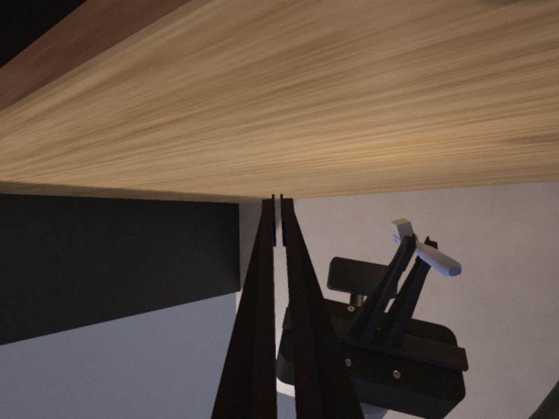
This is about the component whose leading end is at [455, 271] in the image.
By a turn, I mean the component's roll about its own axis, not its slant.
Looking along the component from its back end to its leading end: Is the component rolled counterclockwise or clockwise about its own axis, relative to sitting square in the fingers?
Clockwise
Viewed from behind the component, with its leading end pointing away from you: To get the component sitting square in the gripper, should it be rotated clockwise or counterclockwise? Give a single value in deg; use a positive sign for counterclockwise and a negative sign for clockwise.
+29
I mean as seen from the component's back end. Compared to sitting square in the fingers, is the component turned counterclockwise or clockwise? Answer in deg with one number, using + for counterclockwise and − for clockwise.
-29
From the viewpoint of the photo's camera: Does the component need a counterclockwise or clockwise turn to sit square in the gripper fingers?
Clockwise
